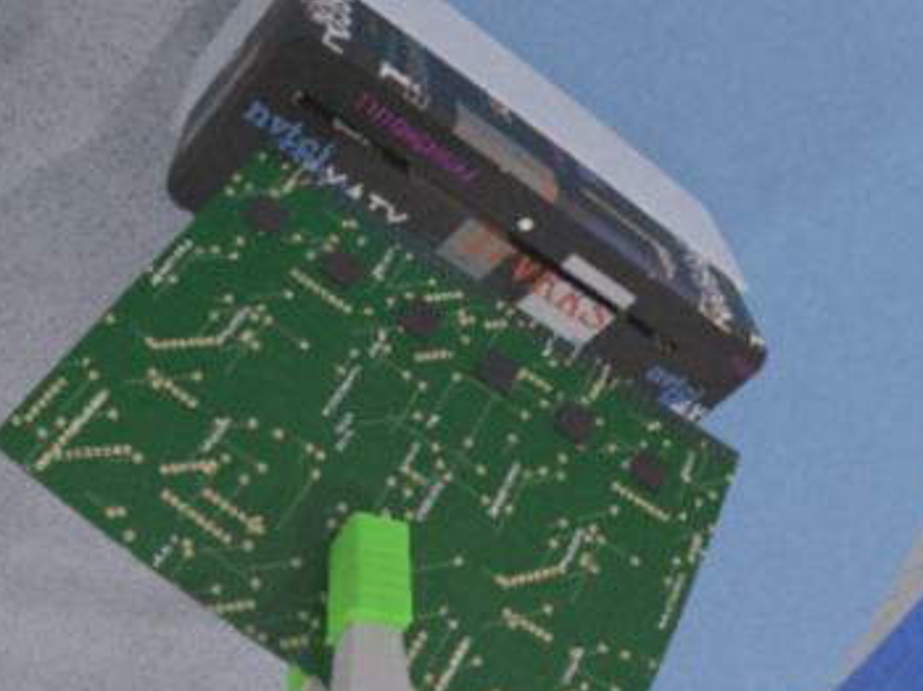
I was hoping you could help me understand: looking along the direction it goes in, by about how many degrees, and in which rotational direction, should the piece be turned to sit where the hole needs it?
17° clockwise
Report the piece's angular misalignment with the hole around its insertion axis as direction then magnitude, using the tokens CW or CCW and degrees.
CCW 17
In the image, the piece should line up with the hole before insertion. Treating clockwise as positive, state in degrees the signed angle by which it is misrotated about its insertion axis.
-17°
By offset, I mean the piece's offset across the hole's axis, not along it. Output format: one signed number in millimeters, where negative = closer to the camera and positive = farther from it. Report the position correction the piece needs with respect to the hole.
3.1
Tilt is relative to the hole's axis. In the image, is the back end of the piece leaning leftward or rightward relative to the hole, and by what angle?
Leftward, 32°
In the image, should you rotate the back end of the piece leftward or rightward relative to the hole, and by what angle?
Rightward, 32°
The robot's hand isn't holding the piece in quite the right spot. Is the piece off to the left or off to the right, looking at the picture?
It's off to the left.
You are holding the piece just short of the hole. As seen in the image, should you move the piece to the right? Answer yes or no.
Yes
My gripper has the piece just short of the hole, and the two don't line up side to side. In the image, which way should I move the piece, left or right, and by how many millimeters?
Right, 2.5 mm
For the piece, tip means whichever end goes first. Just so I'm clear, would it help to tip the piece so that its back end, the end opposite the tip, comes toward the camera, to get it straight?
Yes
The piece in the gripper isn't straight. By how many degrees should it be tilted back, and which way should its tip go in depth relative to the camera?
4°, tip away from the camera
